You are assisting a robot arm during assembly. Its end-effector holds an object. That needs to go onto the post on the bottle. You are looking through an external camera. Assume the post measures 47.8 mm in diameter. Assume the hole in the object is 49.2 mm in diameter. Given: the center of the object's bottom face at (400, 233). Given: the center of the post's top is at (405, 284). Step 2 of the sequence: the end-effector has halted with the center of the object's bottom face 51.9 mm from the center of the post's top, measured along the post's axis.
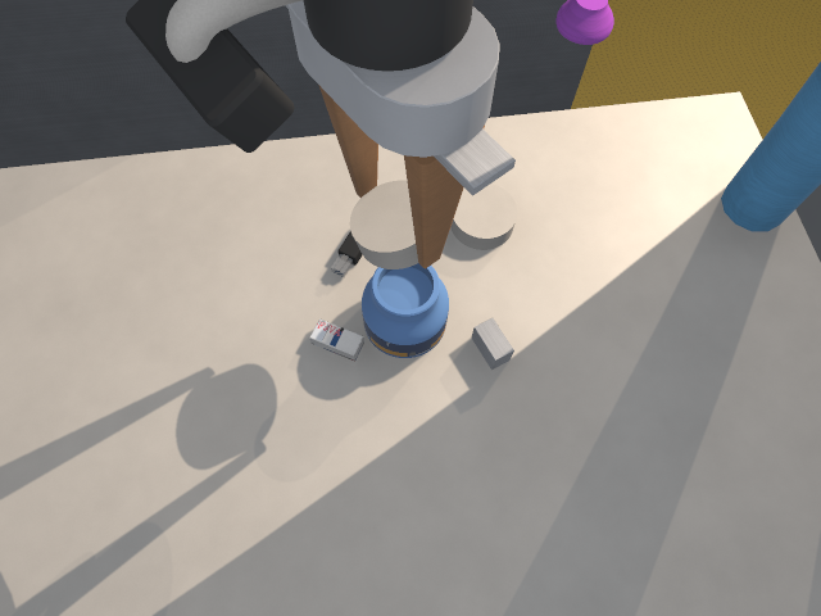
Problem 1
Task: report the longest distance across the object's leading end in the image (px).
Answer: 86

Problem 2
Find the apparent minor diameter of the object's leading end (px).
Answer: 67

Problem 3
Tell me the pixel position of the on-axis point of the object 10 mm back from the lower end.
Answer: (396, 223)

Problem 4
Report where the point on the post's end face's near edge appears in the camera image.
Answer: (405, 314)

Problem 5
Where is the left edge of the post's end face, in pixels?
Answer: (372, 284)

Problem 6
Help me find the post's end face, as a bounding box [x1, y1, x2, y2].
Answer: [372, 255, 438, 314]

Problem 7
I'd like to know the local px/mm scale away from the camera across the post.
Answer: 1.3

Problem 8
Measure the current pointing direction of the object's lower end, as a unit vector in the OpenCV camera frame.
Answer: [0.23, 0.49, 0.84]

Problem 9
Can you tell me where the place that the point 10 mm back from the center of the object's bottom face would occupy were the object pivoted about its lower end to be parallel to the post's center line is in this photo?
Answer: (400, 224)

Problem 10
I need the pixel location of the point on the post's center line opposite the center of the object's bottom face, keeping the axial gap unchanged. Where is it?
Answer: (406, 246)

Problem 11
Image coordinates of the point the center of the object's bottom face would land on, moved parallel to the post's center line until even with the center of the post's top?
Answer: (400, 272)

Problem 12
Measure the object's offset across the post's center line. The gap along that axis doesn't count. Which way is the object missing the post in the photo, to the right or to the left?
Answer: It's missing it to the left.

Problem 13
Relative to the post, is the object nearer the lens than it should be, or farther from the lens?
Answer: Farther

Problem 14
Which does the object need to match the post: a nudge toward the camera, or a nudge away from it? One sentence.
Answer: It needs a nudge toward the camera.

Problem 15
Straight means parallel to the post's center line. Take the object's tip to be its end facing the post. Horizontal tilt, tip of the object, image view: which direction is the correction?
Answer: Left

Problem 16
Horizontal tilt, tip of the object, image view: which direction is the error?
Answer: Right

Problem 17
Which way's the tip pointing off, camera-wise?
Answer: Toward the camera.

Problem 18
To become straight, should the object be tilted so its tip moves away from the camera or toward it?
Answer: It should be tilted so its tip moves away from the camera.
